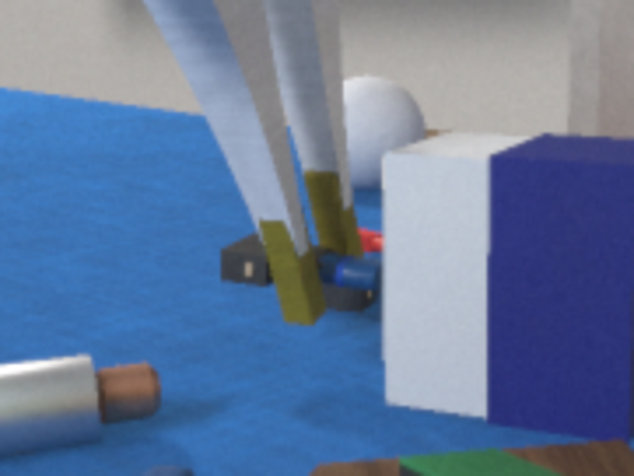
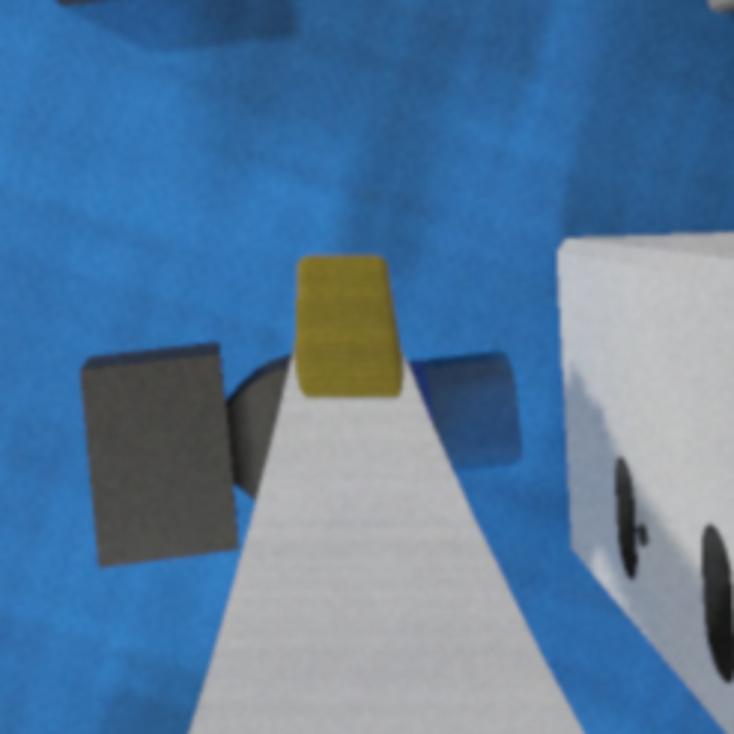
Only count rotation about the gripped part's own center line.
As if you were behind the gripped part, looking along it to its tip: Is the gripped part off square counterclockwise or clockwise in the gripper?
counterclockwise
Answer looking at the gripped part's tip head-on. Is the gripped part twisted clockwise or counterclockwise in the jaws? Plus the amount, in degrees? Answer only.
17° clockwise
